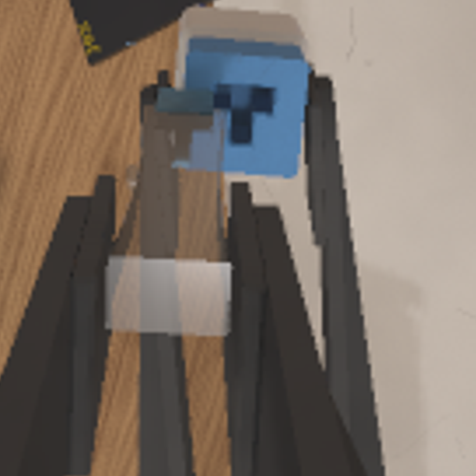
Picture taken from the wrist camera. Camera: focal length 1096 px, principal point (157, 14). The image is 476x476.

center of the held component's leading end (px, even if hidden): (185, 112)
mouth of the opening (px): (242, 115)
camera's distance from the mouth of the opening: 17.3 cm
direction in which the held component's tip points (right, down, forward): [0.05, -0.18, 0.98]
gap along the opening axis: 0.2 mm
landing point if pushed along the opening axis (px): (185, 112)
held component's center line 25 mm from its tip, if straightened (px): (183, 161)

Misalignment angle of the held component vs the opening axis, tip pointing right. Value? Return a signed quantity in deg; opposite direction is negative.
1

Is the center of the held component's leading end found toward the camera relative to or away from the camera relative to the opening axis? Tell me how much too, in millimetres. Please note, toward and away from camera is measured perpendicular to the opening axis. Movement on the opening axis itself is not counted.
toward, 0.9 mm

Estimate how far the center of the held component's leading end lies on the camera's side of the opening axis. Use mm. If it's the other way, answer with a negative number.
0.9

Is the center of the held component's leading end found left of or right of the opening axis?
left

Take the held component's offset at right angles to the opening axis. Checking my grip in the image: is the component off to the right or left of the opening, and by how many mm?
Left, 8.9 mm
